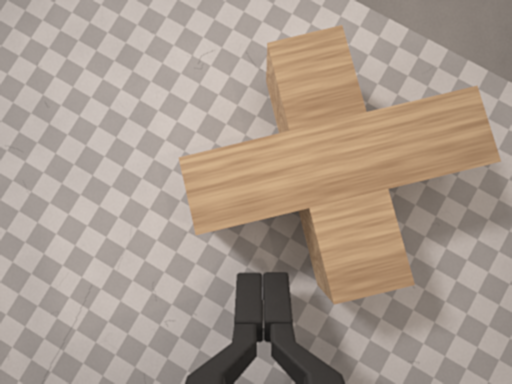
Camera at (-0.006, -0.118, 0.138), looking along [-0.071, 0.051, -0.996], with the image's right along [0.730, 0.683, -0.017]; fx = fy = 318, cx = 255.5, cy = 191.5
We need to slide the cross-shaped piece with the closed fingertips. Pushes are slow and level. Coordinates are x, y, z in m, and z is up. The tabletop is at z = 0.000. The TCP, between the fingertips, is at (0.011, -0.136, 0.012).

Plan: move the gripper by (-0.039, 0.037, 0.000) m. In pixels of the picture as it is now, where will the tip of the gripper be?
(253, 148)

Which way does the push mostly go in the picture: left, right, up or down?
up

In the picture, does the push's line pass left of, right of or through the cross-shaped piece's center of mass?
Left of it

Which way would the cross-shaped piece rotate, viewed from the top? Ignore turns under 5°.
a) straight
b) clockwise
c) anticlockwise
b
